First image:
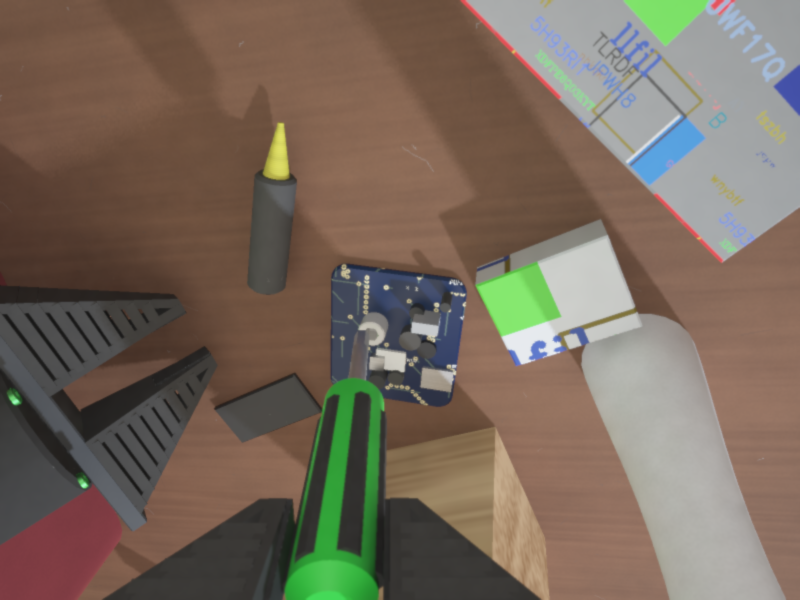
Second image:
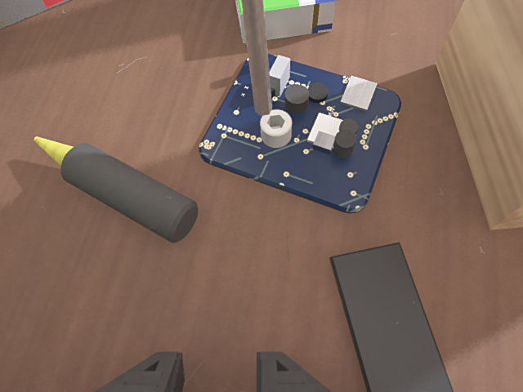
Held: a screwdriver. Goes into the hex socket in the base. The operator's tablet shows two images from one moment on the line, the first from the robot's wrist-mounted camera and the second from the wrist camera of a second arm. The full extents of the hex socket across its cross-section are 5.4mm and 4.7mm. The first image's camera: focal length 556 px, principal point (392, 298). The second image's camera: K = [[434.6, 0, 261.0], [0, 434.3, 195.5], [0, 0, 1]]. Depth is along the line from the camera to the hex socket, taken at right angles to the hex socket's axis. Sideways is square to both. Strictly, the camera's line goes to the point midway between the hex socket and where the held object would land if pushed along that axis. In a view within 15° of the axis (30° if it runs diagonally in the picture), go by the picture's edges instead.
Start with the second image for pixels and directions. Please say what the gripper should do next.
Tilt the screwdriver's back end 2.5° right and 11.7° closer to the camera, pivoting on its tip. Twist it 4.0° clockwise, as seen from its back end. Move the screwdriver 3 mm right. Then guide it straight in.
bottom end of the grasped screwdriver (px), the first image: (362, 335)
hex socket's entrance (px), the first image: (371, 334)
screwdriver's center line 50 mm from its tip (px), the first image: (351, 427)
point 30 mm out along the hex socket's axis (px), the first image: (348, 389)
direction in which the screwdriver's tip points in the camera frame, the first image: [0.00, -0.37, 0.93]
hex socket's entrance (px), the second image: (276, 121)
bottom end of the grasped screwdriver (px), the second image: (263, 111)
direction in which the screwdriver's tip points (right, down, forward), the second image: [0.08, 0.59, 0.80]
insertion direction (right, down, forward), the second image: [0.04, 0.42, 0.91]
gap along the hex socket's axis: 6 mm
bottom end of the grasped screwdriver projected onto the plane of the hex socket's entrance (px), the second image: (264, 123)
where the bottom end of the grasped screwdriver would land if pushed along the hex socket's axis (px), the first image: (366, 326)

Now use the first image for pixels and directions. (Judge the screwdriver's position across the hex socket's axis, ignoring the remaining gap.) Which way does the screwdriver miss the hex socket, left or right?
left

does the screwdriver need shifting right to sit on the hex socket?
yes

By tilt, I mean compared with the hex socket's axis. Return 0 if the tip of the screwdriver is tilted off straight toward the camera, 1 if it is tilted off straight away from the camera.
1

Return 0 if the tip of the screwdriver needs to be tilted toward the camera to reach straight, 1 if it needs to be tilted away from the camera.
0
